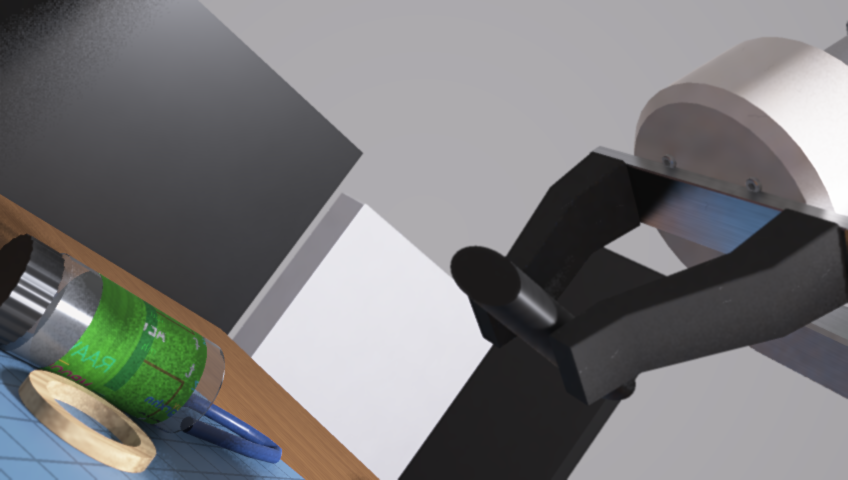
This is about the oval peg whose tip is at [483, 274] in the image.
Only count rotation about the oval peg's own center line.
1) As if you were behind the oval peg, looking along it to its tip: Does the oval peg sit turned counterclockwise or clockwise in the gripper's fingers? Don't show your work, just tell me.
Counterclockwise
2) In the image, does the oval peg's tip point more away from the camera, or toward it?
Toward
